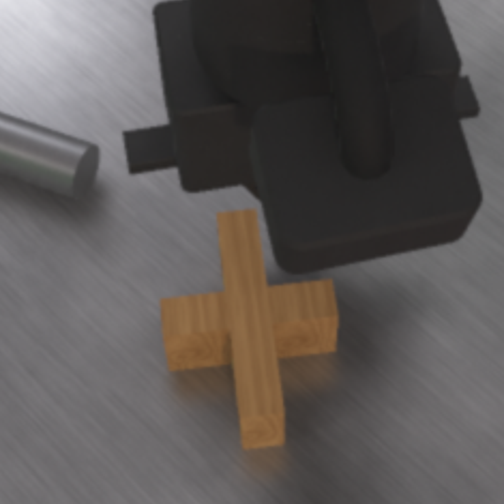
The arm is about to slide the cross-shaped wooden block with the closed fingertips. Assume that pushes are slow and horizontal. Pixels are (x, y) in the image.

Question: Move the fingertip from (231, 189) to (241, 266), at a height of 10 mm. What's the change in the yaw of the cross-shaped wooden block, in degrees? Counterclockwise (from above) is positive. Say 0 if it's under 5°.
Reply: 0
